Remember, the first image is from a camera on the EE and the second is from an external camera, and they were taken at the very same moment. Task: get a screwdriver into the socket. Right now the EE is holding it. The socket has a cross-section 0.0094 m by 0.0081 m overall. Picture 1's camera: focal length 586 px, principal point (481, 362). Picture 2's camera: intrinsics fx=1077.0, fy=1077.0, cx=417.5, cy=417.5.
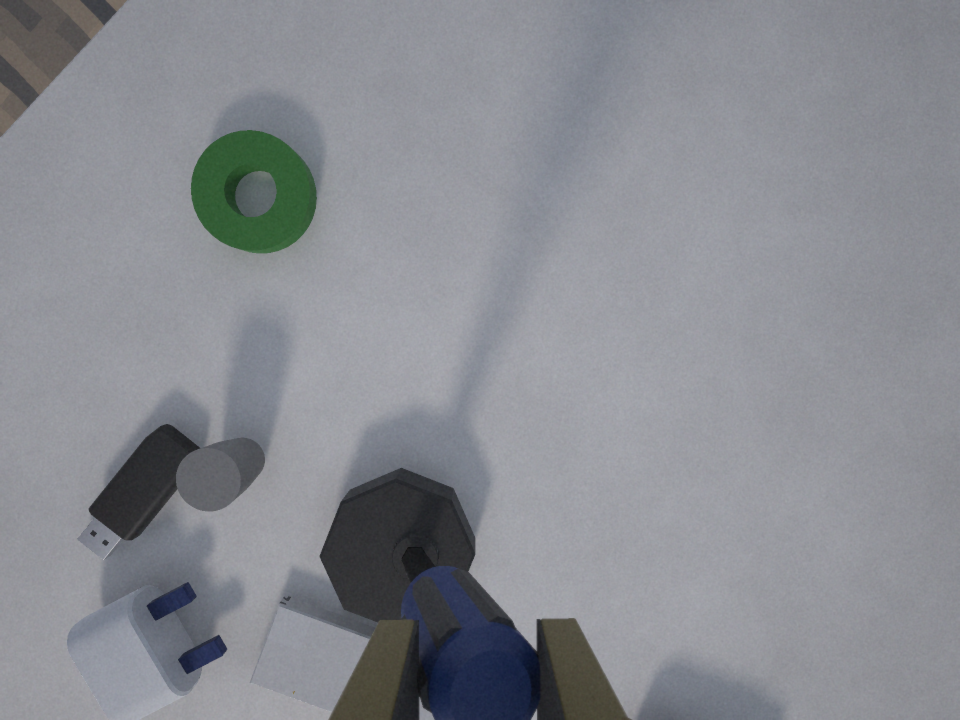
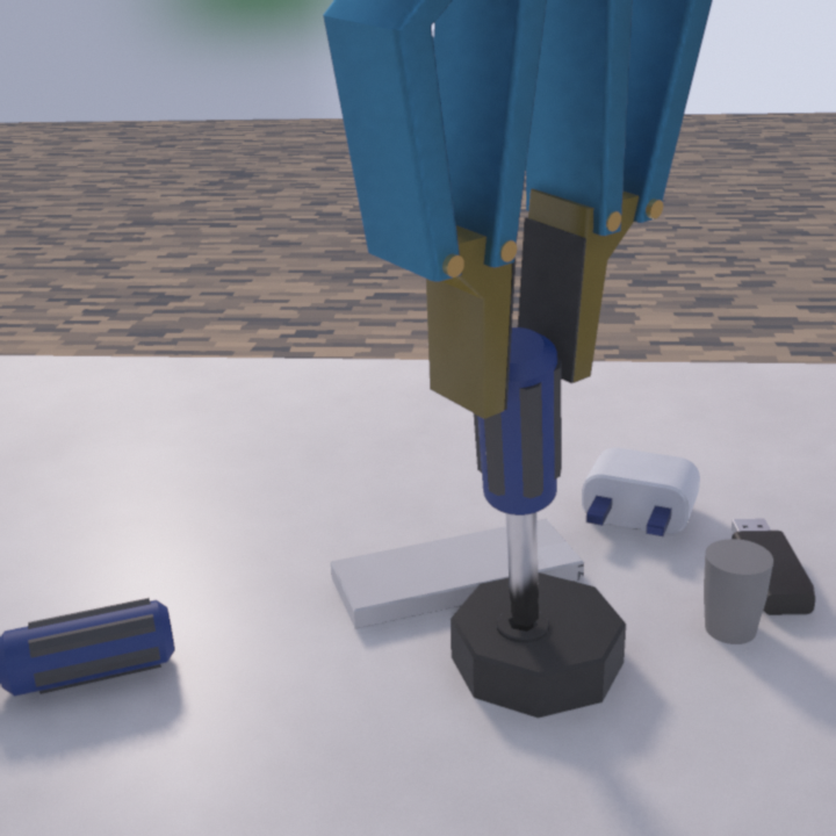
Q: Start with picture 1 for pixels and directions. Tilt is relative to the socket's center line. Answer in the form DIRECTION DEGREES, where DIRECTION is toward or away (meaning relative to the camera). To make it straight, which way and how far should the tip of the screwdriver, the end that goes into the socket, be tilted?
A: toward 13

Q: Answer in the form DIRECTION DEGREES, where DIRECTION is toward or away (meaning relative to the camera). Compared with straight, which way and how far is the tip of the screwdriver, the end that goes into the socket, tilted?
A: away 13

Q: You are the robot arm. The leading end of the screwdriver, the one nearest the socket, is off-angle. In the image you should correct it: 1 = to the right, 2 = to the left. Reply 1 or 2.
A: 1

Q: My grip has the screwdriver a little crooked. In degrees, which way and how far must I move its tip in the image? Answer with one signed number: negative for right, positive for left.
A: -10°

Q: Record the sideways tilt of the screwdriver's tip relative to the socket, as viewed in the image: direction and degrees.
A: Left, 10°

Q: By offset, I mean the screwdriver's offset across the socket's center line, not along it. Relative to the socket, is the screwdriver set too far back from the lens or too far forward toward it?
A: Too far forward toward the lens, 1 mm.

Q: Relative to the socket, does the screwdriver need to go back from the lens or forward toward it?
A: Back from the lens, 1 mm.

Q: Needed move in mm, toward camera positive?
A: -1 mm
